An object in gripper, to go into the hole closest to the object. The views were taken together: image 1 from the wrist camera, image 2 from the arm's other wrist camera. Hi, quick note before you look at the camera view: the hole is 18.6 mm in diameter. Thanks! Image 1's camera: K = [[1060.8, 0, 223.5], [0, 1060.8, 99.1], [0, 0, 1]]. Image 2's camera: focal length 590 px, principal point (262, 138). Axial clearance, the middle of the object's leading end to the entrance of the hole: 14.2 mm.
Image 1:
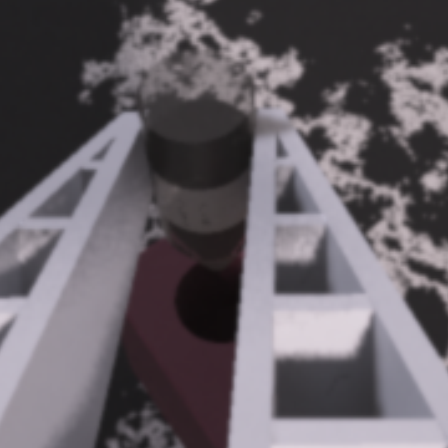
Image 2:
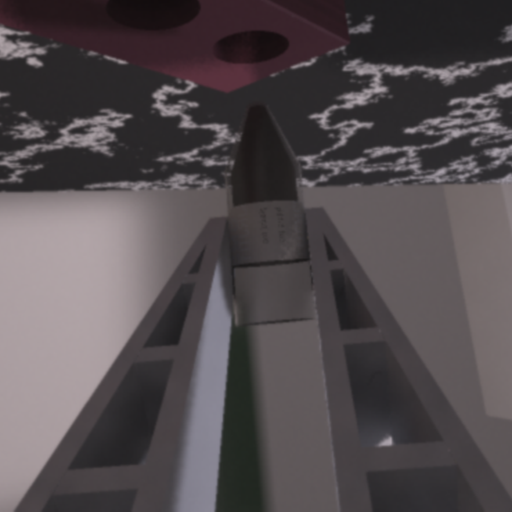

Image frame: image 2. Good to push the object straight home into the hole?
Yes. It's lined up and straight, so slide it straight in.
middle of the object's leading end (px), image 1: (217, 260)
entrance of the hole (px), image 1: (223, 297)
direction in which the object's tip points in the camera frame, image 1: [0.06, 0.61, 0.79]
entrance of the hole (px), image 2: (250, 48)
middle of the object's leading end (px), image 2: (256, 104)
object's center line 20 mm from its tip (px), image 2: (264, 189)
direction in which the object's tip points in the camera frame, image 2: [-0.09, -0.96, 0.27]
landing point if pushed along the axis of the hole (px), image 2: (250, 48)
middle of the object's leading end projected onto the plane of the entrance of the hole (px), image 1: (223, 296)

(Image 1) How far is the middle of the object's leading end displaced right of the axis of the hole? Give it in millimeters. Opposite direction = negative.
0.0
